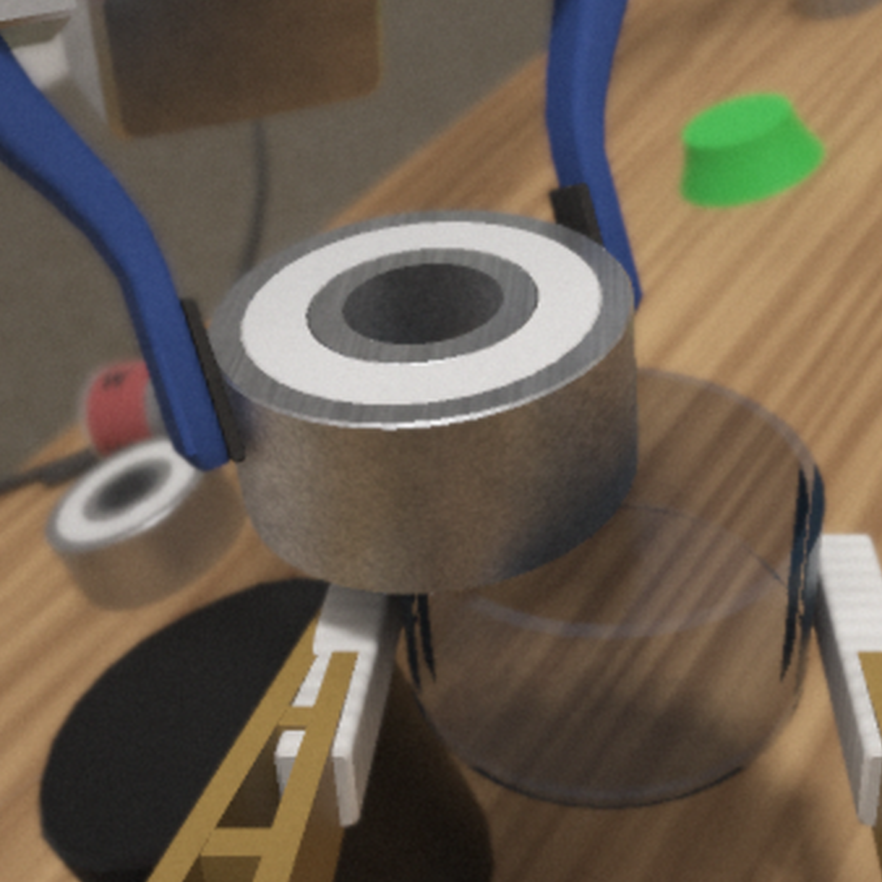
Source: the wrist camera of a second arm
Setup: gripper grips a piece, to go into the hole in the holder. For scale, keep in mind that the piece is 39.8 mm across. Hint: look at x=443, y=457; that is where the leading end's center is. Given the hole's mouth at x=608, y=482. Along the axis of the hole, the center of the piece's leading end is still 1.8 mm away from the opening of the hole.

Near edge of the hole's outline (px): x=626, y=624
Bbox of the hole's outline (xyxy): [407, 373, 808, 623]
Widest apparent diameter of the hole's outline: 401 px
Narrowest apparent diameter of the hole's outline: 250 px
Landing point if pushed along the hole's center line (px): x=444, y=471
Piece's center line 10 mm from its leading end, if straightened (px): x=436, y=375
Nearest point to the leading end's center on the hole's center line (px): x=608, y=468
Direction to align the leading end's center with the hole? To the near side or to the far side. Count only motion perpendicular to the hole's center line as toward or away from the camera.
Near side
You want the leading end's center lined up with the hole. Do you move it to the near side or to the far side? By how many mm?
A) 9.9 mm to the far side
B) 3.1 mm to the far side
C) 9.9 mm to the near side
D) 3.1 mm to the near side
D
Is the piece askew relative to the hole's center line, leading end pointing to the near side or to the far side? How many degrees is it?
0°
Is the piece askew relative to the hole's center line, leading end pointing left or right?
Right
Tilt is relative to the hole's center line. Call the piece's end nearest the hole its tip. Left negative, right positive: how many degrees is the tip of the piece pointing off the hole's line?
2°
